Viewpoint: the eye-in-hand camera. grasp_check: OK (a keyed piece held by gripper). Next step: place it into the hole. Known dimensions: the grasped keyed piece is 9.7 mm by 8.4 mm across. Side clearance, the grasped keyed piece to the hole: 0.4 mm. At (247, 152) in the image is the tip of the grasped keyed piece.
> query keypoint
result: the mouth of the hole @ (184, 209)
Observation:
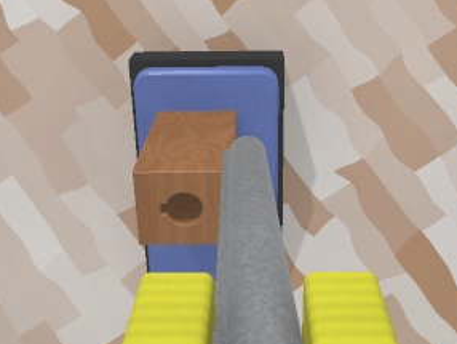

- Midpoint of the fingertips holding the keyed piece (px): (259, 323)
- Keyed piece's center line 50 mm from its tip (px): (259, 289)
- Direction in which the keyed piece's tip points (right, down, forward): [-0.04, -0.14, 0.99]
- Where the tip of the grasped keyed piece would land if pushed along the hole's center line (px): (247, 147)

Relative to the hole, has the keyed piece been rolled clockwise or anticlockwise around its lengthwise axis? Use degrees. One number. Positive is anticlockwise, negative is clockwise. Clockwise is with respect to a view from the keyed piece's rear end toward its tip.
0

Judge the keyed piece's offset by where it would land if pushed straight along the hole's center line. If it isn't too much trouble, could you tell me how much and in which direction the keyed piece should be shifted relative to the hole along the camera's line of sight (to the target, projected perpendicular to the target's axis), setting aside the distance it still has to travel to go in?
19 mm away from the camera

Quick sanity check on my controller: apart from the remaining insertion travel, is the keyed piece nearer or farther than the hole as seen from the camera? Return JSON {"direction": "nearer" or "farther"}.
{"direction": "nearer"}

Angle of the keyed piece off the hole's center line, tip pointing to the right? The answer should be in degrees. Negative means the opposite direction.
-1

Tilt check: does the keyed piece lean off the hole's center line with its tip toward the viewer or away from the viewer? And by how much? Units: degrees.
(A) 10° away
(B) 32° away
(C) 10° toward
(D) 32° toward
A
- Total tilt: 10°
